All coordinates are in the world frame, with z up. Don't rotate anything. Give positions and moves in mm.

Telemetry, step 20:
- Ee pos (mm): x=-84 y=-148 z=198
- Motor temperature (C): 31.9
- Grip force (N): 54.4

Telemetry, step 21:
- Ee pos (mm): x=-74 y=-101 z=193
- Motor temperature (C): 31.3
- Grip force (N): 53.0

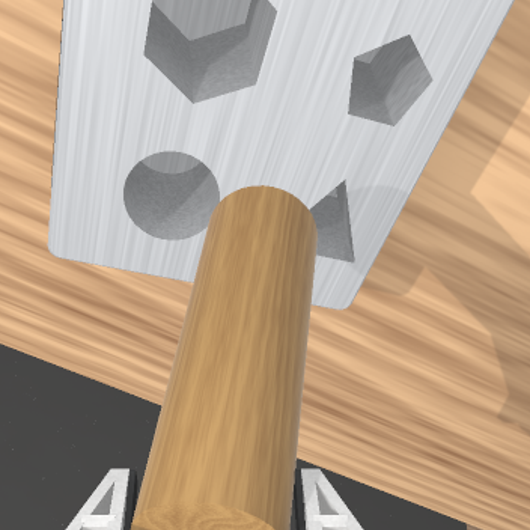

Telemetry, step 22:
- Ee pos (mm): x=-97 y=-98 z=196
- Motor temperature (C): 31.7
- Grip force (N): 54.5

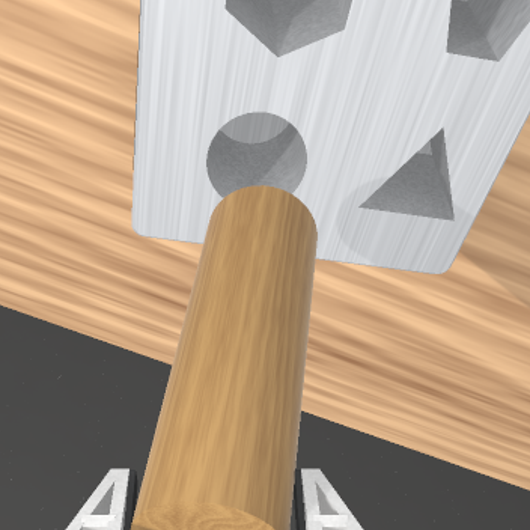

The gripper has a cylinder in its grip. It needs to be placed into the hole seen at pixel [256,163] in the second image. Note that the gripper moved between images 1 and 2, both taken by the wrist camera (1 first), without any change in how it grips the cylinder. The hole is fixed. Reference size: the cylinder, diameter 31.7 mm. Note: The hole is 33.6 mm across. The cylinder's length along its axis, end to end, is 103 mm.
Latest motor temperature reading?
31.7 C
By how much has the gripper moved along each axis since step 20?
x=-13 y=50 z=-2
